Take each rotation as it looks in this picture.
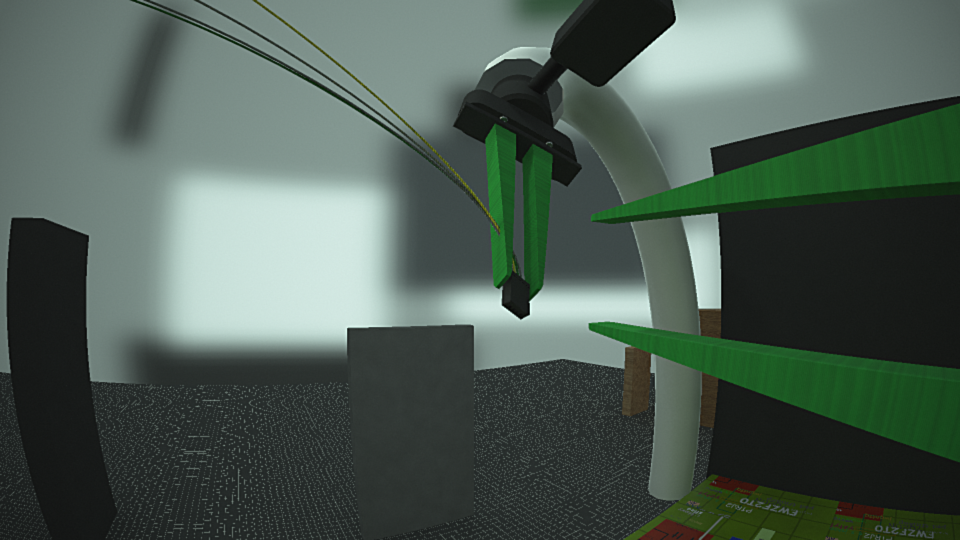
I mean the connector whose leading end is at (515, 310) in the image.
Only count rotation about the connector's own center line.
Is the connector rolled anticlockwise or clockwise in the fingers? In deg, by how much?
clockwise, 17°
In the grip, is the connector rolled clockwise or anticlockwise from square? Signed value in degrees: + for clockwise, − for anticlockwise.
+17
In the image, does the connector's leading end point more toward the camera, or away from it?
toward
